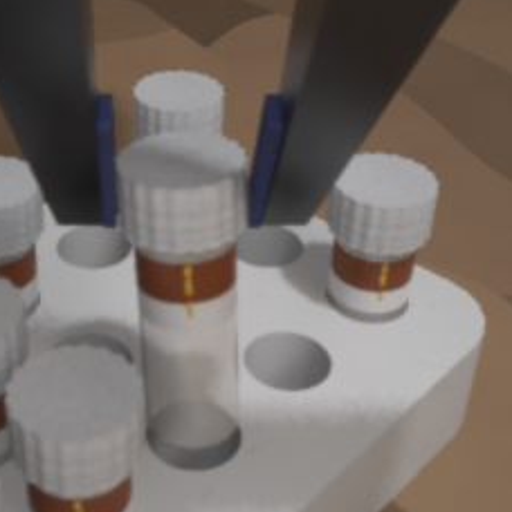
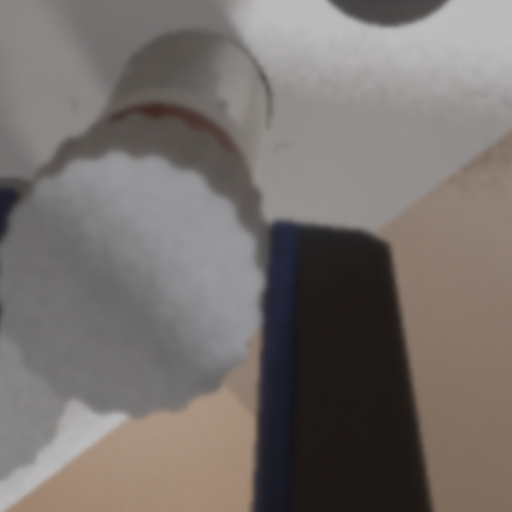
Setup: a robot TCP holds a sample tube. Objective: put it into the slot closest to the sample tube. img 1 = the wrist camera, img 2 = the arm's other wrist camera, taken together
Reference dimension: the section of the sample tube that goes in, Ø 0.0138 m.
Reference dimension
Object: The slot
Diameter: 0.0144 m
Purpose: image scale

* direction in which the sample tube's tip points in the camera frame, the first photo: [0.06, 0.88, 0.47]
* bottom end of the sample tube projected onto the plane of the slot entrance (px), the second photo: (194, 95)
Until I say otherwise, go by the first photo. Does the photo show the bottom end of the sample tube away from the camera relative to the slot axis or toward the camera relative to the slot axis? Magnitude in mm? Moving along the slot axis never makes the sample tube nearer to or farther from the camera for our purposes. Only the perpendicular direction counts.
away, 1 mm
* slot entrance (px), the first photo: (193, 434)
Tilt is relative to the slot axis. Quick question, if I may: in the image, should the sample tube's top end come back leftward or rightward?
It should come back 4° rightward.
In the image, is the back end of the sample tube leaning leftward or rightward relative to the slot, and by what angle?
Leftward, 4°
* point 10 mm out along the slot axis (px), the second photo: (188, 144)
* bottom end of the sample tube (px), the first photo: (193, 421)
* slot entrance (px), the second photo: (193, 103)
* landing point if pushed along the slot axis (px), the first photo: (193, 430)
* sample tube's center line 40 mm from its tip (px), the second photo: (135, 263)
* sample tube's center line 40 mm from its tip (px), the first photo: (181, 185)
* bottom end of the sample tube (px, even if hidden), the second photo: (193, 103)
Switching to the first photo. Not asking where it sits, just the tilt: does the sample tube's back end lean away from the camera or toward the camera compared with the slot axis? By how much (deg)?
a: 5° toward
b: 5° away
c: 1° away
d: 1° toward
b
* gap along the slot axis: 2 mm
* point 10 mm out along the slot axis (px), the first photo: (195, 385)
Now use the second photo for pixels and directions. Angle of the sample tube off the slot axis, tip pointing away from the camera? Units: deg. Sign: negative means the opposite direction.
5
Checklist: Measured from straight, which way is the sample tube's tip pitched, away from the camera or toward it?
The tip is pitched 5° away from the camera.
